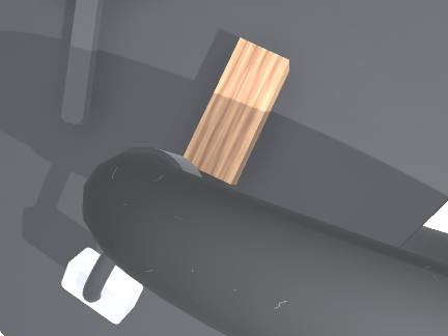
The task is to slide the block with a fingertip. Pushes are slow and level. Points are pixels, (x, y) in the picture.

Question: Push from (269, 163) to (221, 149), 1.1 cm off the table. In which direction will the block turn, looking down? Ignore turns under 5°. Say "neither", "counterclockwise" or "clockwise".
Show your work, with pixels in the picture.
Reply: In the picture, it goes mostly left.
The center of mass is at (238, 113).
The push's line passes below the center of mass.
Pushing left, below the center of mass, turns it clockwise.
Answer: clockwise
